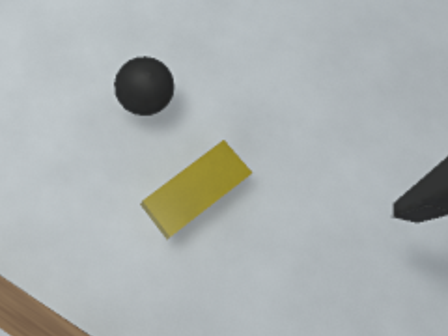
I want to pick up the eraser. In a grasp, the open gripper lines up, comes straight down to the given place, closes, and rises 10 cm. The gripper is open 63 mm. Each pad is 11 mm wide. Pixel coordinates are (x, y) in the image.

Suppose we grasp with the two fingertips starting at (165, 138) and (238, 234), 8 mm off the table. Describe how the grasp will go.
It's held firmly, and lifts cleanly.
